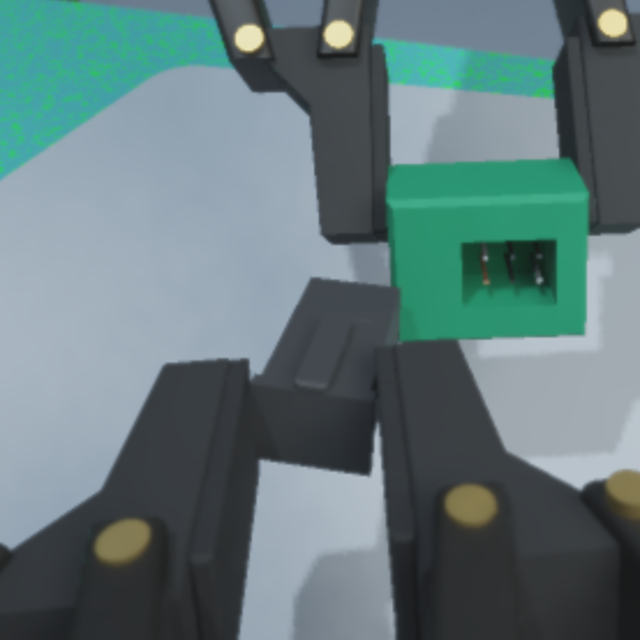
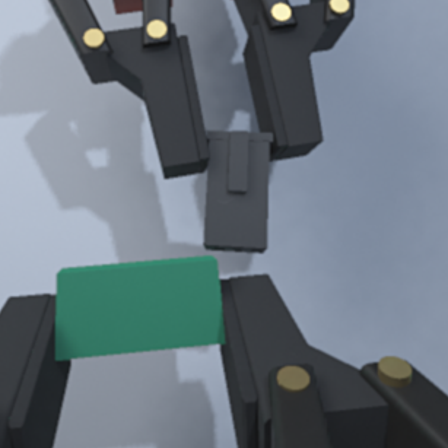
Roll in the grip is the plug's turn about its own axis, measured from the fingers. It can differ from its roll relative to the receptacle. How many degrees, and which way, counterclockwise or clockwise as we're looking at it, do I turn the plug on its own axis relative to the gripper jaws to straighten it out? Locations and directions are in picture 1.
5 degrees counterclockwise

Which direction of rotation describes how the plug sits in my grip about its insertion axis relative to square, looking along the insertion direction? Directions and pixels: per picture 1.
Clockwise

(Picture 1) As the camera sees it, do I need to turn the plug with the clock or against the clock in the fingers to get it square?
against

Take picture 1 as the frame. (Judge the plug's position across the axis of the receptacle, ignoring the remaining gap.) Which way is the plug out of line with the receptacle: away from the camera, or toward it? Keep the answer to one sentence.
It is out of line away from the camera.

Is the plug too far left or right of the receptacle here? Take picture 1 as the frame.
left

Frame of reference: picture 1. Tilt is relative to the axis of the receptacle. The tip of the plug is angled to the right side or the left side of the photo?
It is angled to the right side.

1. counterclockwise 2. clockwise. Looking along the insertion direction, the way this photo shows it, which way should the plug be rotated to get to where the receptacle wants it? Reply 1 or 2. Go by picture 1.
1
